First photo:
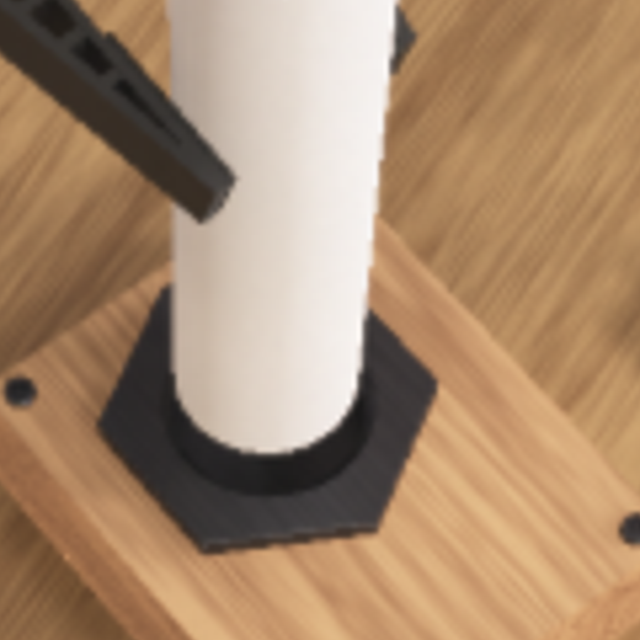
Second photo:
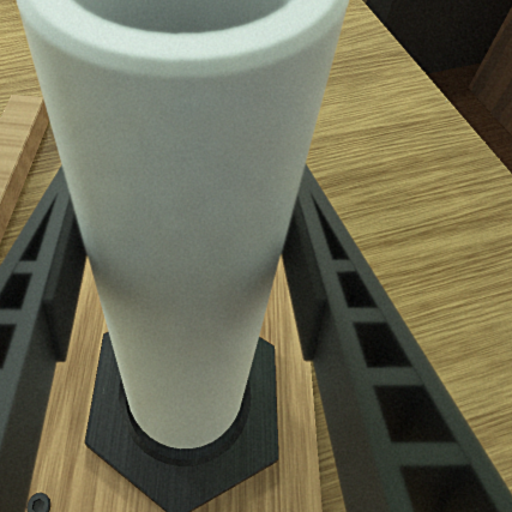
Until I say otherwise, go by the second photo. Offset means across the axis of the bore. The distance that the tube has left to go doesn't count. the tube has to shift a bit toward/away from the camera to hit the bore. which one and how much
away, 0.9 mm

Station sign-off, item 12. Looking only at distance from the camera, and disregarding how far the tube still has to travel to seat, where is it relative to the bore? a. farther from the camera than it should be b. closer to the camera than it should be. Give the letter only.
b
